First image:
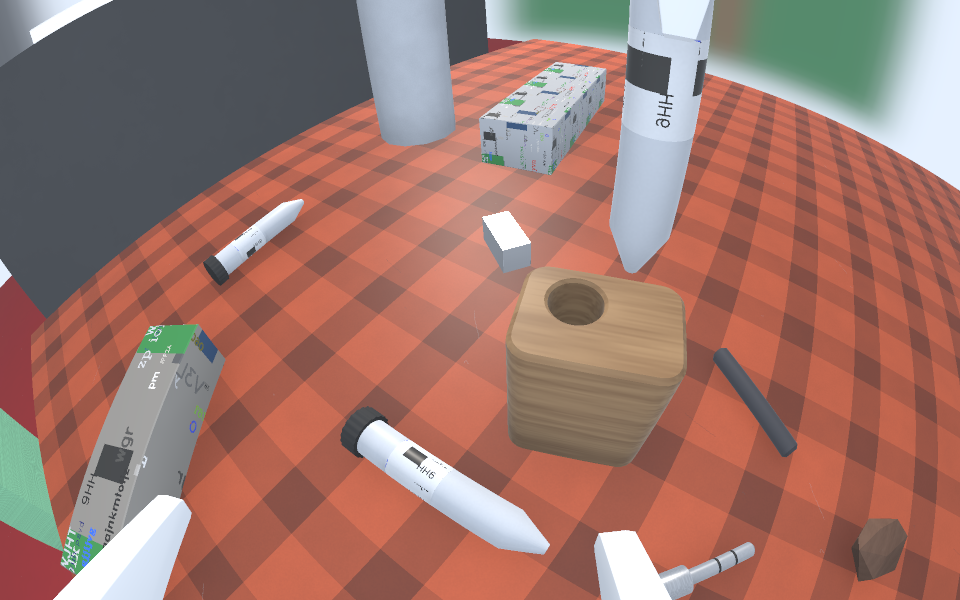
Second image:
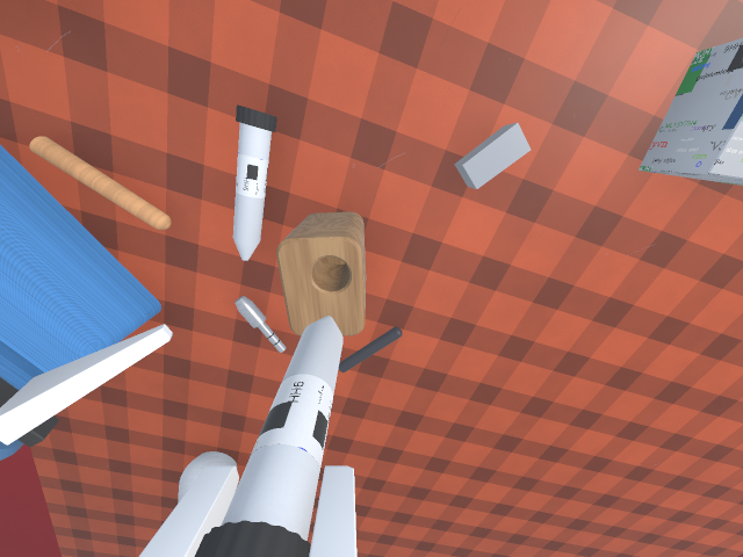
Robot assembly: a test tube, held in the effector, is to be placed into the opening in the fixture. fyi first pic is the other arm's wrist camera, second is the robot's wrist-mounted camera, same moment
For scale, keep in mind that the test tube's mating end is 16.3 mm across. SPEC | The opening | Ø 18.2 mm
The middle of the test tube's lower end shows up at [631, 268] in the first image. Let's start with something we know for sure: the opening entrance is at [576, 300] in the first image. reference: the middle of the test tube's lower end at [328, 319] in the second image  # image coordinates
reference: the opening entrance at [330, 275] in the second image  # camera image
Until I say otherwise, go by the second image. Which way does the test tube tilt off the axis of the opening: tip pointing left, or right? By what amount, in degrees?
2° right
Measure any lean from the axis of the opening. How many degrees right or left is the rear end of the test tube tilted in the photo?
2° left.
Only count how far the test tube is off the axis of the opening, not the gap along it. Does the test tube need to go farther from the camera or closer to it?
Closer to the camera, by 13.3 mm.
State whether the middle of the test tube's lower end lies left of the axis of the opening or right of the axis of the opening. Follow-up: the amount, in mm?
4.4 mm right
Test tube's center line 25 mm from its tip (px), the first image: [646, 193]
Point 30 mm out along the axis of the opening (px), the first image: [587, 222]
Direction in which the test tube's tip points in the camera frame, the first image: [0.08, 0.67, 0.74]
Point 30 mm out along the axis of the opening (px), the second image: [320, 306]
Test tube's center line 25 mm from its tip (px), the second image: [317, 356]
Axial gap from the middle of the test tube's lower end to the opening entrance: 17.0 mm
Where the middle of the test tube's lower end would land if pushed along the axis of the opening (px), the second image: [332, 301]
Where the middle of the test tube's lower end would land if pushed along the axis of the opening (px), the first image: [620, 309]
